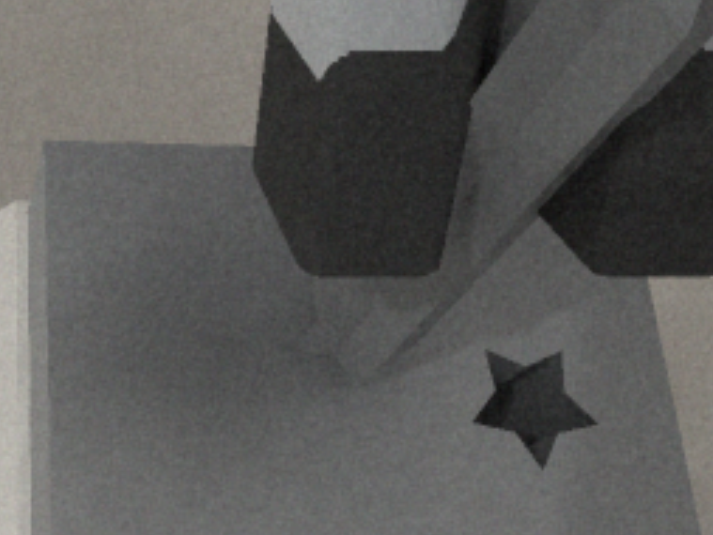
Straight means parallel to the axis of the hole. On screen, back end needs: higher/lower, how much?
Lower, 3°

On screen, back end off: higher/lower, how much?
Higher, 3°

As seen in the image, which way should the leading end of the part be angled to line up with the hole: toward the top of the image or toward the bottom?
top

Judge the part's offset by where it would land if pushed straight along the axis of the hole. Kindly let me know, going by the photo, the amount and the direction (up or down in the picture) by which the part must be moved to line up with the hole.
Down, 6.3 mm

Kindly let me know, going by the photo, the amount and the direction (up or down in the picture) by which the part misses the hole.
Up, 6.3 mm

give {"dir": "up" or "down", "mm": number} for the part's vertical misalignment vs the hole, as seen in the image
{"dir": "up", "mm": 6.3}

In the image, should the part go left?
No

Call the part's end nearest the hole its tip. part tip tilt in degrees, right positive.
3
